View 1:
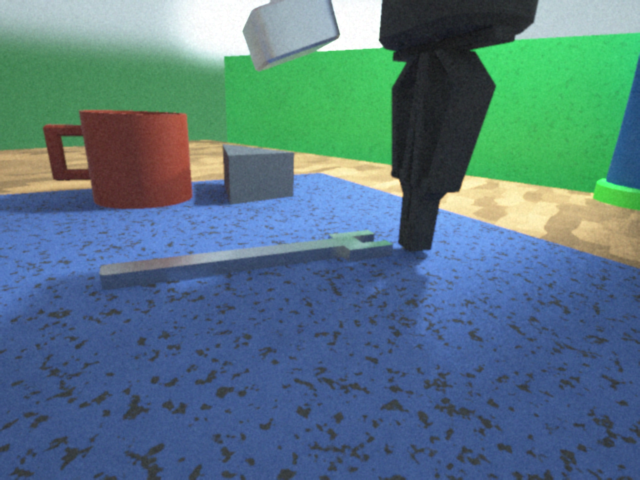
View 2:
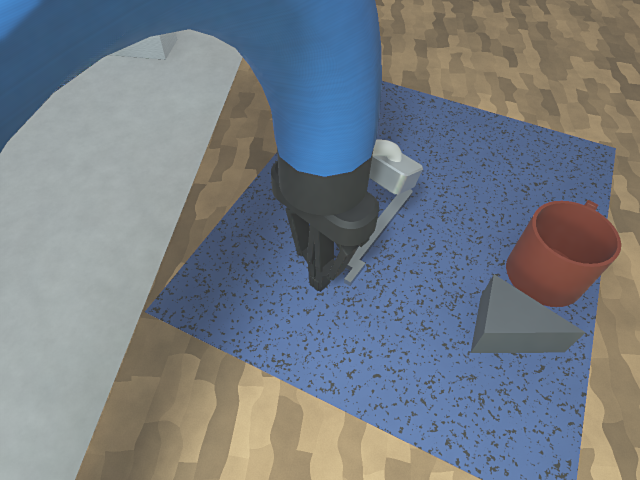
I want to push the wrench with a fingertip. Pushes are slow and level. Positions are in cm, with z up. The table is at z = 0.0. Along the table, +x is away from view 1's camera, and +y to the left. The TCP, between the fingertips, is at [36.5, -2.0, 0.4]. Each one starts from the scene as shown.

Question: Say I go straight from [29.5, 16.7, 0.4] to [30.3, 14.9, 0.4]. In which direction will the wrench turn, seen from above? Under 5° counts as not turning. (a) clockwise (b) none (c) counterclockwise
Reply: b

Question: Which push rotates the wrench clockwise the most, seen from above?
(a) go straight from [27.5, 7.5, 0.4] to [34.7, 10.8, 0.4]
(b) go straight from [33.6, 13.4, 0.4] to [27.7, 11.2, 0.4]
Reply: (a)

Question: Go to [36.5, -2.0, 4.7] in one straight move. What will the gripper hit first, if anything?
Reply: Nothing

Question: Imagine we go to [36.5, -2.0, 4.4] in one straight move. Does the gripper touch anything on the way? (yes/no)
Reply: no

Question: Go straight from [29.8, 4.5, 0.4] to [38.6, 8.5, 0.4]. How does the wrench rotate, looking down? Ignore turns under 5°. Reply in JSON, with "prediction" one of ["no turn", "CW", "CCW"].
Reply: {"prediction": "CCW"}

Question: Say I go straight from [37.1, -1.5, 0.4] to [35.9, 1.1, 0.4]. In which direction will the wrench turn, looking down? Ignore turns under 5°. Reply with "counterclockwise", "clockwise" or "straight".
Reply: straight

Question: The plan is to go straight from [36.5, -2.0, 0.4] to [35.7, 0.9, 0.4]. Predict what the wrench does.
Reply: It slides along with almost no turn.

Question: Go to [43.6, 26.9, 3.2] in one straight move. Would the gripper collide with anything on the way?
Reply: Yes

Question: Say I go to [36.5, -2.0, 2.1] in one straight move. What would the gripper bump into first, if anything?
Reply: Nothing

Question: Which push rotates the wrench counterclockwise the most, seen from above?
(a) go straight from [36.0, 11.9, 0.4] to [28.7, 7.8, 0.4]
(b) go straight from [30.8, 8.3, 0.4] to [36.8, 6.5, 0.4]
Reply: (a)
